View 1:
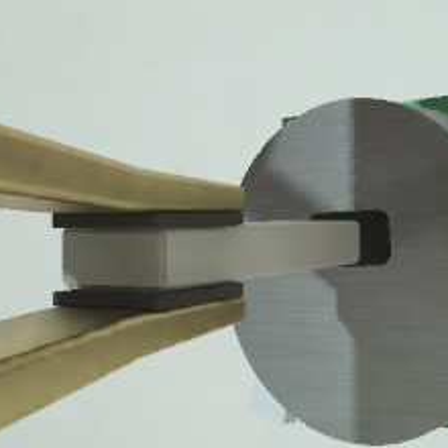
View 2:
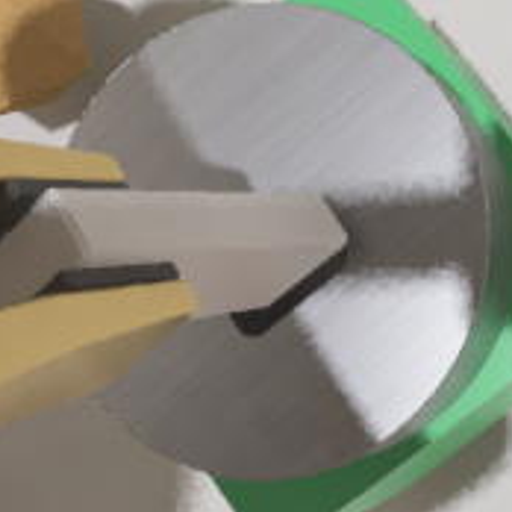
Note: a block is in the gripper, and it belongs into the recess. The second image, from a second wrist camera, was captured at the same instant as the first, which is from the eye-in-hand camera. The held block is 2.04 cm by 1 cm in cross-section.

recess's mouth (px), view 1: (348, 238)
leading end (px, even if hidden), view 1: (322, 241)
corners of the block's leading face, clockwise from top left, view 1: (288, 224), (357, 224), (357, 259), (288, 258)
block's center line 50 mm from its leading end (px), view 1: (188, 252)
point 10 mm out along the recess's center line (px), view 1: (322, 240)
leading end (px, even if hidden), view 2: (291, 251)
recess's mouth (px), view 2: (279, 272)
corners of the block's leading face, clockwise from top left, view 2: (240, 263), (319, 198), (345, 239), (265, 303)
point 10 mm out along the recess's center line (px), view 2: (257, 269)
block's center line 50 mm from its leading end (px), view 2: (114, 264)
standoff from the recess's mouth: 0.4 cm
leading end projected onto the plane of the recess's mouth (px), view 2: (299, 252)
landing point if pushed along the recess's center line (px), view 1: (332, 240)
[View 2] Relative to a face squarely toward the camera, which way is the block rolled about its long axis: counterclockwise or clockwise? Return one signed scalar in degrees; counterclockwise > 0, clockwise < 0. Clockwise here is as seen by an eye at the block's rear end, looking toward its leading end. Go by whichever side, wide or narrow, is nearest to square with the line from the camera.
31
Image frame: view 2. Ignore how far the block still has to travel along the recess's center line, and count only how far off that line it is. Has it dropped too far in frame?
No
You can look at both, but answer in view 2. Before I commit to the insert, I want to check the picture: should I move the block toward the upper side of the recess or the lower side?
Move it toward the lower side in the picture.
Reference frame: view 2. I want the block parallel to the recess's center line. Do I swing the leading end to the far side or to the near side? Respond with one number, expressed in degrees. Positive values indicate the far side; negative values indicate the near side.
6
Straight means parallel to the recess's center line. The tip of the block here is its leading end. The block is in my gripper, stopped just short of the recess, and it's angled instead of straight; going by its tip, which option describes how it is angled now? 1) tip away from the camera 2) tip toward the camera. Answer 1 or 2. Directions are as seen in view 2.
2
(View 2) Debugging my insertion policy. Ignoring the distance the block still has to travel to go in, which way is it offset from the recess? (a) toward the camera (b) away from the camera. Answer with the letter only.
a
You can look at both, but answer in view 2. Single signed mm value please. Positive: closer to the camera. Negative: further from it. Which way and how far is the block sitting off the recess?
3
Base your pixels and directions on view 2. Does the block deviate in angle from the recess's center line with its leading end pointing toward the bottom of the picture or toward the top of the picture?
up
